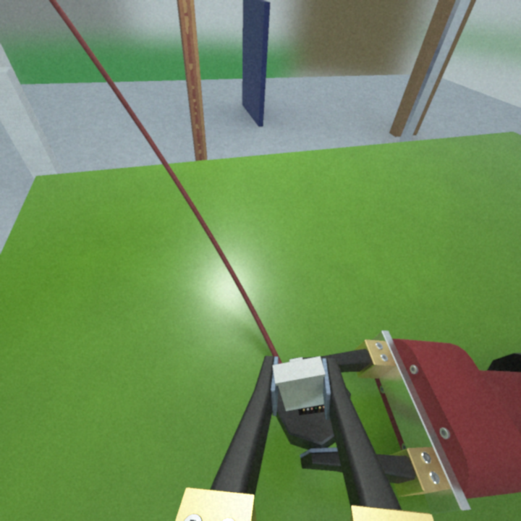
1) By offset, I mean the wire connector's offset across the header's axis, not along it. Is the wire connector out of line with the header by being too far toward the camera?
Yes
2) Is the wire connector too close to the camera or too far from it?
Too close
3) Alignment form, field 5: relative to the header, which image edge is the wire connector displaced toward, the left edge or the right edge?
Left edge
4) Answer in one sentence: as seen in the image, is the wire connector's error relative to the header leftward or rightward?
Its error is leftward.
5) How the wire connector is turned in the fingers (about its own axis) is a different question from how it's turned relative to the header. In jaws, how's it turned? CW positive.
-12°
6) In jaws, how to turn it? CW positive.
+12°
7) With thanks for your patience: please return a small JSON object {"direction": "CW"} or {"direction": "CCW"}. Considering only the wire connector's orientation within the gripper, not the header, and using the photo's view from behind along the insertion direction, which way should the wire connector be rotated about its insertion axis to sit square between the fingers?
{"direction": "CW"}
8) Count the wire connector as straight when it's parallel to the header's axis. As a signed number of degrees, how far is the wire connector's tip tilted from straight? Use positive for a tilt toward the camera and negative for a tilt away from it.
+2°
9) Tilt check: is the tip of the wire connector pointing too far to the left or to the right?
right
